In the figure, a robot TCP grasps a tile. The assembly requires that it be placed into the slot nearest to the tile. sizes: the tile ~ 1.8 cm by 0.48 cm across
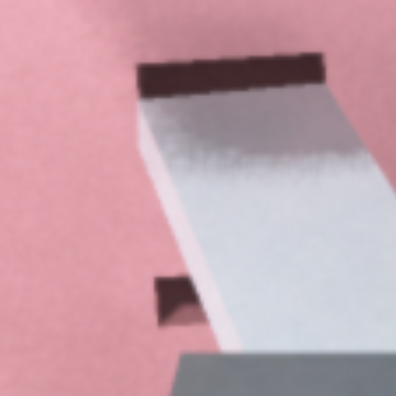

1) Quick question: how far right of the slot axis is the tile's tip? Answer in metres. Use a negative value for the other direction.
-0.0001

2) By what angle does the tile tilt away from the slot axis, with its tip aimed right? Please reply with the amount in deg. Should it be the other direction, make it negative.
-11

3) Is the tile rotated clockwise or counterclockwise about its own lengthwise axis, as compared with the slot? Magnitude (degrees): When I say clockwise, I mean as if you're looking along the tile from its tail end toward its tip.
Clockwise, 2 deg

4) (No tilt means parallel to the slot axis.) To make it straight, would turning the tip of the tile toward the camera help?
No

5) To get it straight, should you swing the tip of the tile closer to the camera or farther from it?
farther

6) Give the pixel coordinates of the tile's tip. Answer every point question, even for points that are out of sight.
(232, 114)

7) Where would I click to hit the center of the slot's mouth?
(232, 84)

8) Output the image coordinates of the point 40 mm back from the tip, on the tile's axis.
(342, 327)

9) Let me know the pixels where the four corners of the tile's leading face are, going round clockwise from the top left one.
(137, 99), (325, 82), (324, 128), (138, 146)

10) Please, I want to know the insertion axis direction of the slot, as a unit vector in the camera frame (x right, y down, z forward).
[-0.09, -0.31, 0.95]

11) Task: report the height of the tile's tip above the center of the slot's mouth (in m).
0.0107 m

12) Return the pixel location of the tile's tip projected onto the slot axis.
(233, 115)

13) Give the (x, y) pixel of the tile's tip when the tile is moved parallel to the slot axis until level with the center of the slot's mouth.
(230, 83)
